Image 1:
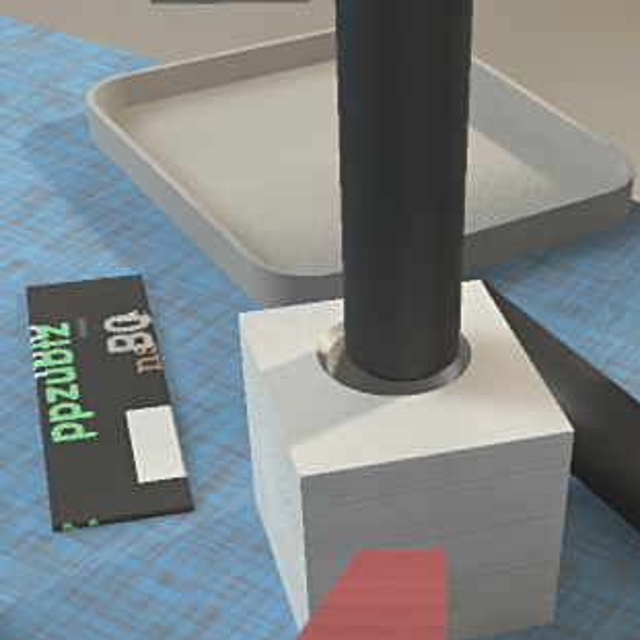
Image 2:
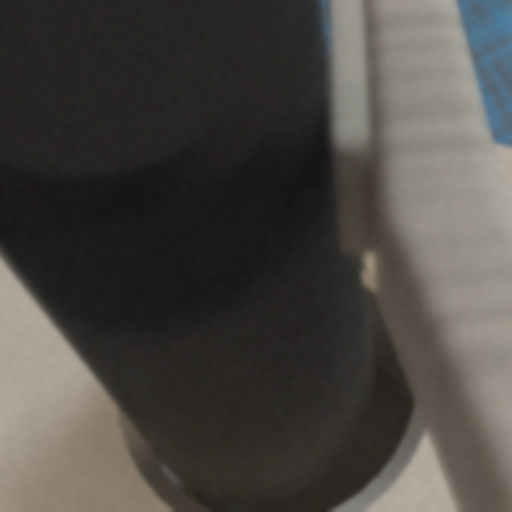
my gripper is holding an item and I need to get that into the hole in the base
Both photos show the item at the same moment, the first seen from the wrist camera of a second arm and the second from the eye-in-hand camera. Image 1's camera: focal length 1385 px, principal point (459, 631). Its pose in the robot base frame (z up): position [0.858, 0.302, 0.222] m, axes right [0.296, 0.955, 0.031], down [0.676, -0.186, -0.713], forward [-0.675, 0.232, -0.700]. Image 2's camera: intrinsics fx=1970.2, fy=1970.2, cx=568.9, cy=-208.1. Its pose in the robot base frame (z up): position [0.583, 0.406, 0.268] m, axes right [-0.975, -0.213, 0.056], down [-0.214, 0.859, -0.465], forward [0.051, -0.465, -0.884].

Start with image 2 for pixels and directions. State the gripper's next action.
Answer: Shift the item 2 mm to the right. Then slide it straight in.
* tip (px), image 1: (402, 354)
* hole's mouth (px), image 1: (394, 351)
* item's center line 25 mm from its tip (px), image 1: (402, 249)
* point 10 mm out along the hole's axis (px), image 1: (394, 311)
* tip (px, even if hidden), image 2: (257, 381)
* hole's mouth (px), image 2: (277, 373)
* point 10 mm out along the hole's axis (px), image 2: (269, 353)
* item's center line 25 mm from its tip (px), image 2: (235, 328)
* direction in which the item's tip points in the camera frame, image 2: [-0.06, 0.46, 0.89]
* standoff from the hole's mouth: 0 mm
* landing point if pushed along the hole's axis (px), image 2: (258, 381)
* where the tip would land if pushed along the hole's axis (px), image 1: (402, 355)
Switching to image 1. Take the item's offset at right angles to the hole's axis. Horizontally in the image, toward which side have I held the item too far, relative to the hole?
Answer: The right.
